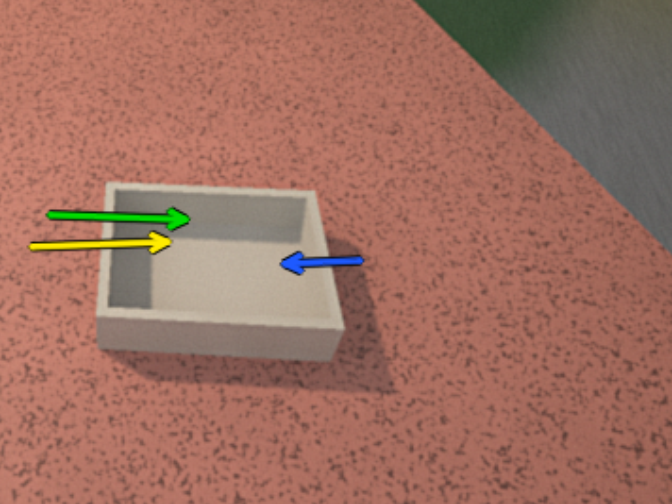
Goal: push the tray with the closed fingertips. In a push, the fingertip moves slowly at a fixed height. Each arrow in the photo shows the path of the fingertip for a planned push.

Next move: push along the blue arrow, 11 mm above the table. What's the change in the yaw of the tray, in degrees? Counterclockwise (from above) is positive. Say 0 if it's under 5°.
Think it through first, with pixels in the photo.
The push goes from (360, 260) to (285, 263).
In the photo, it goes mostly left.
The center of mass is at (210, 271).
The push's line passes through the center of mass.
Pushing left, through the center of mass, slides it with almost no turn.
Answer: 0
